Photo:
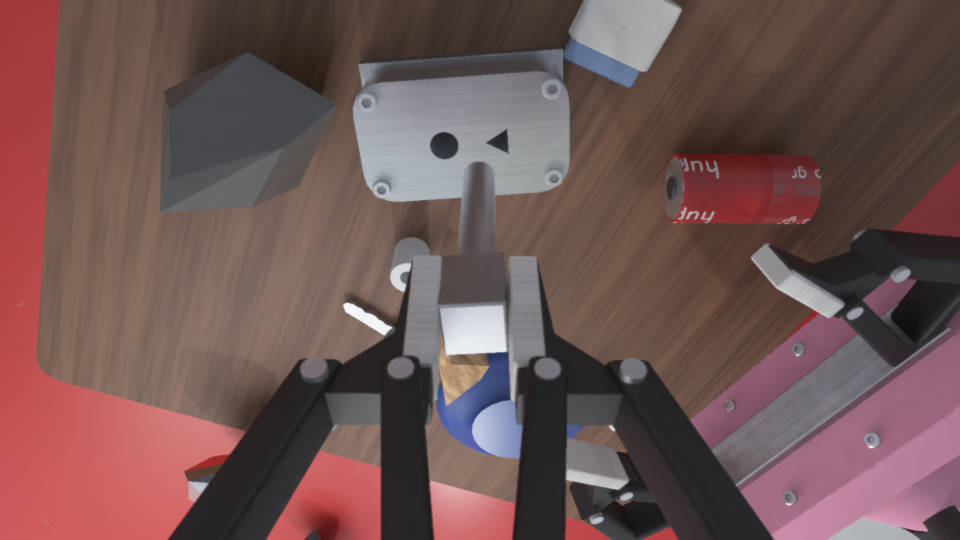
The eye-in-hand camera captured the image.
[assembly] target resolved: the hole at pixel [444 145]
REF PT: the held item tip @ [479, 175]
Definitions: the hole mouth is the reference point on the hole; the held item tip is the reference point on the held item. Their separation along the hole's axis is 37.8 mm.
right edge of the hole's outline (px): [458, 147]
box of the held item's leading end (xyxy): [463, 161, 495, 189]
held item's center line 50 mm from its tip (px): [475, 285]
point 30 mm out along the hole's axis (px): [438, 181]
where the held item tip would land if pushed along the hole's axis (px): [480, 130]
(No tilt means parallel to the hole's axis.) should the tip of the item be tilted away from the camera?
yes
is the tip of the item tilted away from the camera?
no
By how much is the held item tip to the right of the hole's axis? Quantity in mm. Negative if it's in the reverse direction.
11.3
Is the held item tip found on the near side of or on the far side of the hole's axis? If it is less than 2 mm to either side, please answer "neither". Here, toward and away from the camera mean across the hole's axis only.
near side
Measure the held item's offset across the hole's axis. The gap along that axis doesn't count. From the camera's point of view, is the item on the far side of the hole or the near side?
The near side
